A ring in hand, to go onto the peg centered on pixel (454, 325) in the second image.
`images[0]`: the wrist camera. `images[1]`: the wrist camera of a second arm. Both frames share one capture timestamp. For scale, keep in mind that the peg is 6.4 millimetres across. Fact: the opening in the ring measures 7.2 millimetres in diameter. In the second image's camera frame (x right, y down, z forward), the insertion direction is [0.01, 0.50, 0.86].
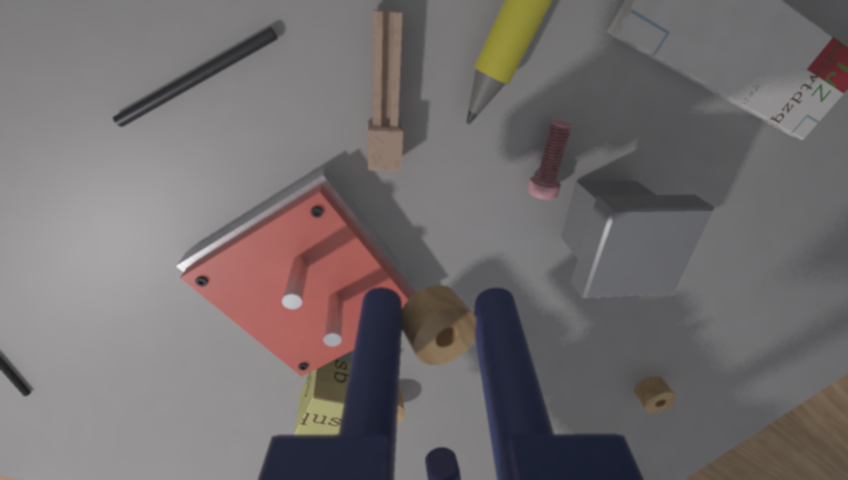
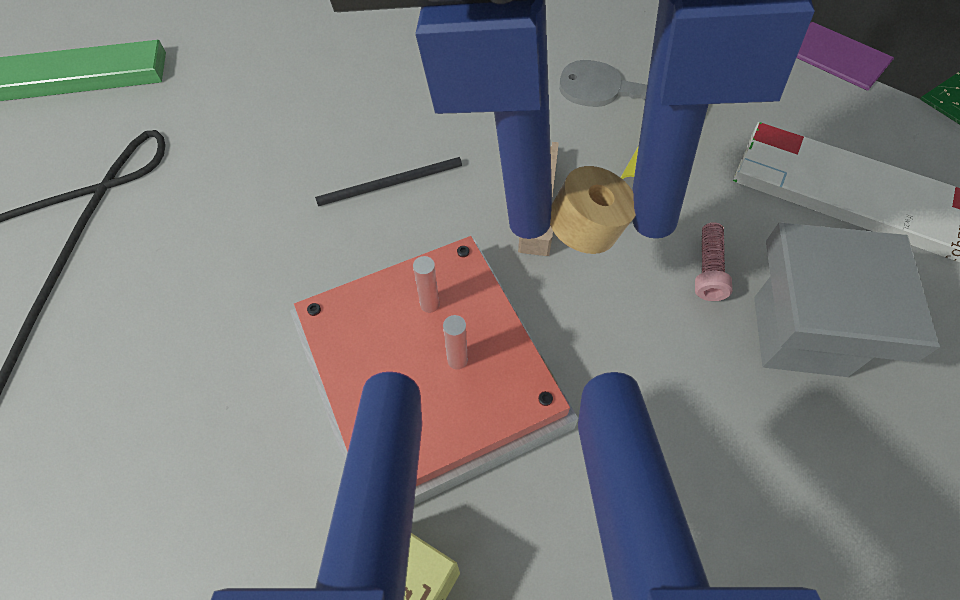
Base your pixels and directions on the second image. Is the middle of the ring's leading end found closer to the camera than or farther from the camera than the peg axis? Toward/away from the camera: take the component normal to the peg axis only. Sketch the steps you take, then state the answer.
The second image: leading end at (582, 224), peg at (454, 325)
The first image: leading end at (430, 312), peg at (332, 340)
Let g be the gap along the axis, d the offset away from the second image's camera, and s the offset to the right in the second image
s ≈ 32.9 mm
In the second image it looks 24.4 mm out along the axis: 0.47 g + 0.86 d - 0.18 s = 24.4
In the first image it looks -9.3 mm out along the axis: 0.71 g - 0.69 d - 0.1 s = -9.3
Solving: g = 16.9 mm, d = 26.0 mm
So: farther

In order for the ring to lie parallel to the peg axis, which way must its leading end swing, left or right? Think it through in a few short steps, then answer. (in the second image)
Leading end at (582, 224)
10 mm back along its center line: (598, 200)
If it were straight, that would be at (588, 200)
The difference has a component of 10.1 px right
At about 3.86 px/mm, that's 10.1 / 3.86 = 2.6 mm
Its rear end leans asin(2.6 / 10) = 15° that way, so its leading end points left
So: right
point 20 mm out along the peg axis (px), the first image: (328, 384)
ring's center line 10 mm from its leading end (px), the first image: (443, 332)
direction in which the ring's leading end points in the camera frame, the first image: [-0.38, -0.45, 0.81]
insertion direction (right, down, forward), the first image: [-0.13, -0.52, 0.84]
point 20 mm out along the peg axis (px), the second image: (451, 287)
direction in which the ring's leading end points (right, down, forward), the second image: [-0.26, 0.51, 0.82]
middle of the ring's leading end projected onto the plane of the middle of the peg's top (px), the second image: (574, 259)
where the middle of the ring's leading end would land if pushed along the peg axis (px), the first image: (423, 278)
